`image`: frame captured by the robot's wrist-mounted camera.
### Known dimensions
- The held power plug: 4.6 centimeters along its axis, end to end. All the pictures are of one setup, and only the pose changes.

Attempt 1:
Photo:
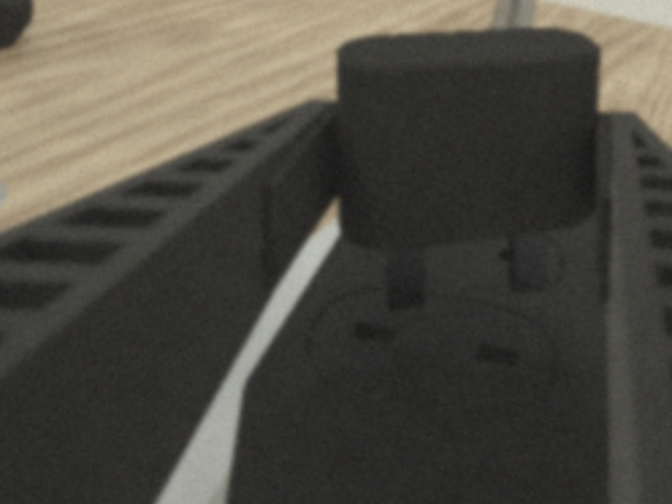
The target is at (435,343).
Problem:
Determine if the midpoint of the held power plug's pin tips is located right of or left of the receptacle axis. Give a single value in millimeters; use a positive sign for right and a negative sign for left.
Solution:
+3.9
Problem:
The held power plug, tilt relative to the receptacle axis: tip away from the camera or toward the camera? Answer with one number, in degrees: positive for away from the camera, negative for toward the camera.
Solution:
+2

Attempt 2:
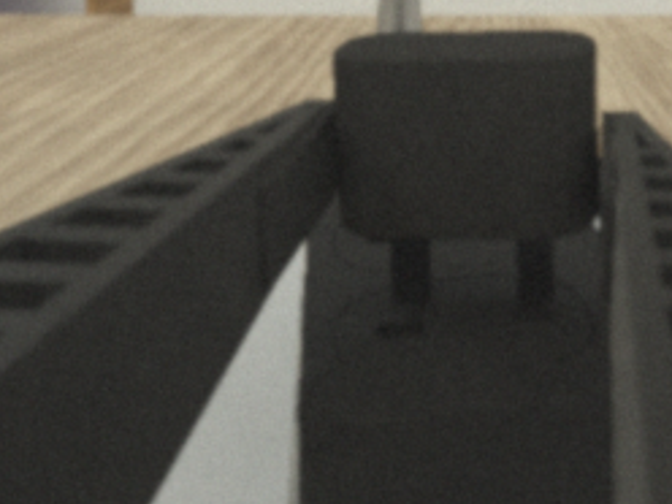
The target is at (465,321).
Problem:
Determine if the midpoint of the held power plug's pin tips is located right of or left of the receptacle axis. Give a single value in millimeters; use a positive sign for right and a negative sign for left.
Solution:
+1.5
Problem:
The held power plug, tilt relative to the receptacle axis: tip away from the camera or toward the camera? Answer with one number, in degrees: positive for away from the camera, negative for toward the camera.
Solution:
+2

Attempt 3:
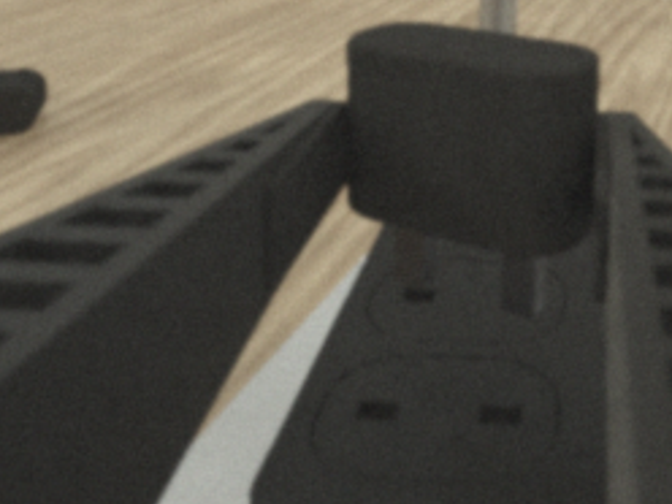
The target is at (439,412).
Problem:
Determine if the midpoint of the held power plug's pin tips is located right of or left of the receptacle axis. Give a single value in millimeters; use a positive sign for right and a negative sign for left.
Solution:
+4.7
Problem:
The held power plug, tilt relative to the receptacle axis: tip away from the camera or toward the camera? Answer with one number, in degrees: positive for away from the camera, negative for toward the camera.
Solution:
0

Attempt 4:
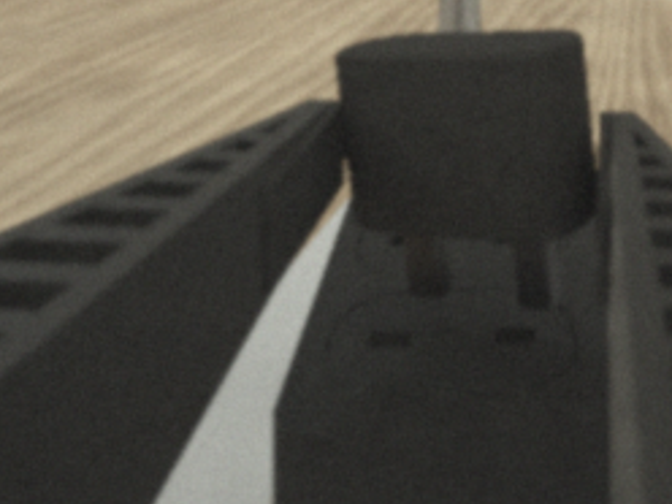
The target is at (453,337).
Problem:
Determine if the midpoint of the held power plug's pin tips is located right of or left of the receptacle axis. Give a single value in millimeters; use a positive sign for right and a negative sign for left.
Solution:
+5.3
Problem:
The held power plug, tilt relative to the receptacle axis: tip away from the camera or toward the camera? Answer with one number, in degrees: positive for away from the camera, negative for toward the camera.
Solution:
-4

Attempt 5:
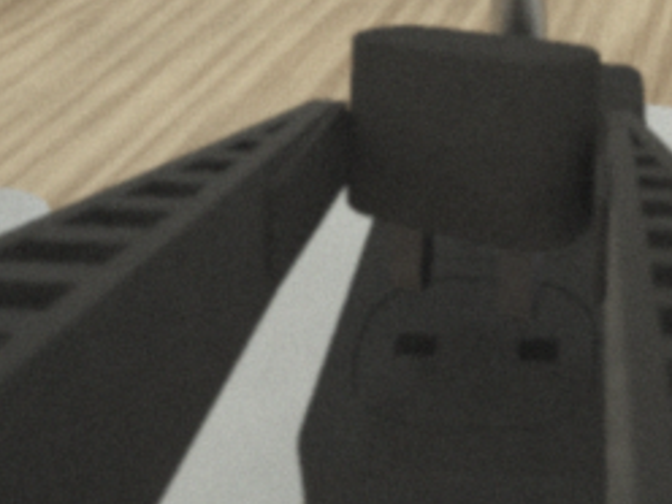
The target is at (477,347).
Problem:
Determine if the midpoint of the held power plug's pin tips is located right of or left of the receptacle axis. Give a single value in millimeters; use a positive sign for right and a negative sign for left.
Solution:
-2.3
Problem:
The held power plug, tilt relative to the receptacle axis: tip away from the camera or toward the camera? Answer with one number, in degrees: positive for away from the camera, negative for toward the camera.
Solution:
-20

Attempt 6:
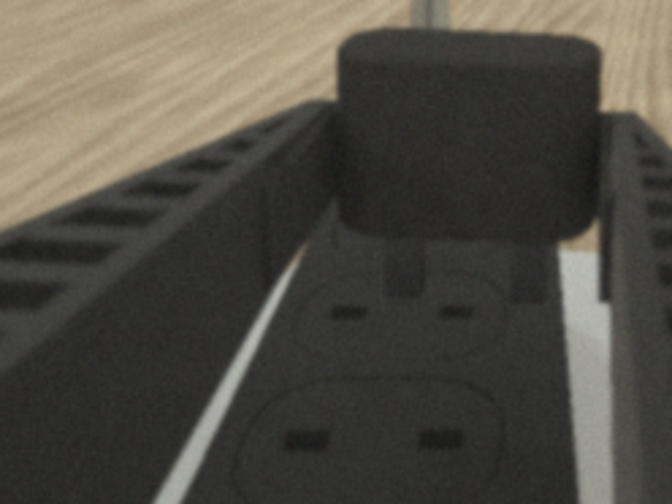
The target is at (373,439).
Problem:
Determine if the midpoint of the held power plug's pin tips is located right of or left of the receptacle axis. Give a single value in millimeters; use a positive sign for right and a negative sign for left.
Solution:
+15.6
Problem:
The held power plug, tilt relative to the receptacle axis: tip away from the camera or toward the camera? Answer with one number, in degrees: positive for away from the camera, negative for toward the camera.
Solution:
0

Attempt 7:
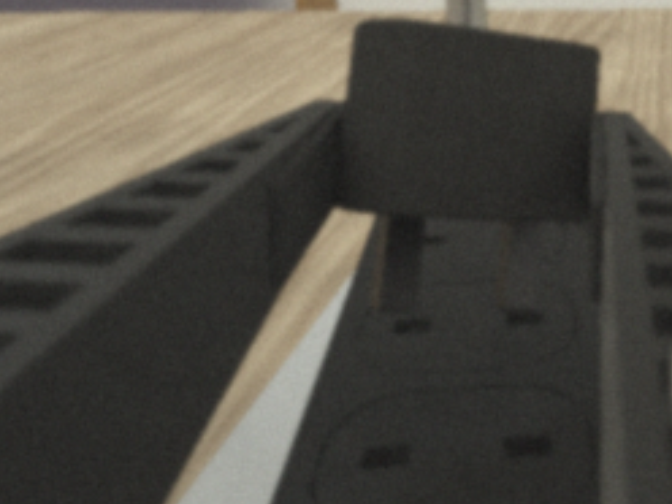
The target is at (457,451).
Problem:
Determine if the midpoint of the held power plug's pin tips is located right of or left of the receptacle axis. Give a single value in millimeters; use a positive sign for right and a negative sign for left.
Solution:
+0.9
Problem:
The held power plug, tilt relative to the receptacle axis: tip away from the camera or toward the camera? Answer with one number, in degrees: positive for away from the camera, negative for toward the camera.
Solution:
-19

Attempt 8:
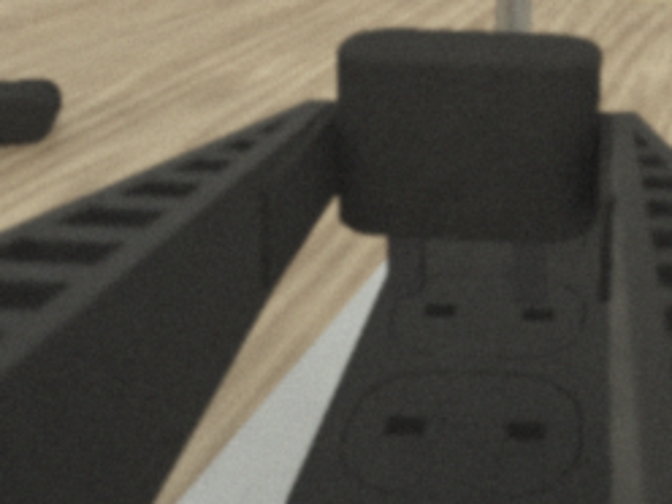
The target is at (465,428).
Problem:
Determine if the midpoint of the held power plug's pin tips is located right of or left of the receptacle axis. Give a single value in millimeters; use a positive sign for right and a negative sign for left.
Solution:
0.0
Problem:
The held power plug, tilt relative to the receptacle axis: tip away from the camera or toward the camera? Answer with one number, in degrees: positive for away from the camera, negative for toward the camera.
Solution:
0
